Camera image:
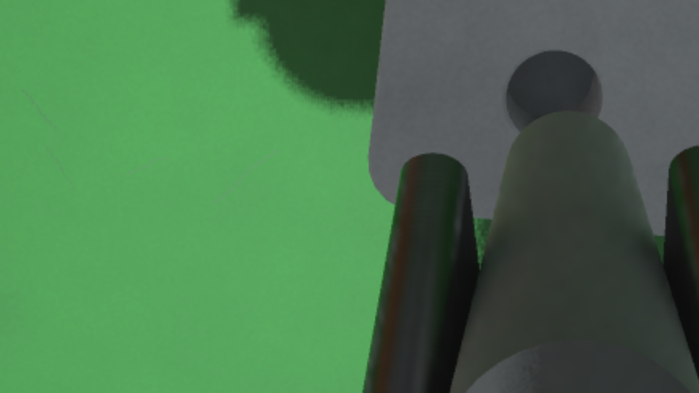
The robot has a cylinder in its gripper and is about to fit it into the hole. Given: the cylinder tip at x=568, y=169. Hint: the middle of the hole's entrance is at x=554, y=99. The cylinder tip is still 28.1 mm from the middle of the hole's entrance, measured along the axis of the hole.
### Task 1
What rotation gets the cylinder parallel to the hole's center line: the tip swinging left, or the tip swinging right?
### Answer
left
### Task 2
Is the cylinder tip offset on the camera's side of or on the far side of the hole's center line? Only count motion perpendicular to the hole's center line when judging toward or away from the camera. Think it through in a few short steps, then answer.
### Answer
Tip at x=568, y=169, hole at x=554, y=99
Gap along the axis ≈ 28.1 mm
Pushed straight in, it lands at x=550, y=89
Its miss has a component of 10.5 px towards the camera
Scale that way ≈ 7.66 px/mm
Offset = 10.5 / 7.66 = 1.4 mm
Answer: camera's side
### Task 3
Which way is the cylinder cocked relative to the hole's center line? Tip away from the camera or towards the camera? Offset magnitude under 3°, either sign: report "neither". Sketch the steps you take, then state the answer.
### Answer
If it were straight, the cylinder would be seen about 21° from end-on
It's seen about 15° from end-on
Its rear end leans 21 - 15 = 6° towards the camera, so its tip points away from the camera
Answer: away
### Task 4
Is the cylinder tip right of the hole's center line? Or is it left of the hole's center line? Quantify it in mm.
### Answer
left, 0.2 mm
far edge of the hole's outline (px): x=564, y=145
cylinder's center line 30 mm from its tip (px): x=572, y=303
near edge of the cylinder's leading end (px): x=558, y=126
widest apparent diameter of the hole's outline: 98 px
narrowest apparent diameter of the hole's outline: 94 px
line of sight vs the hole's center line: 17°
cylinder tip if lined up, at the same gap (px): x=573, y=182
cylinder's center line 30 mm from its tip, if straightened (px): x=607, y=350
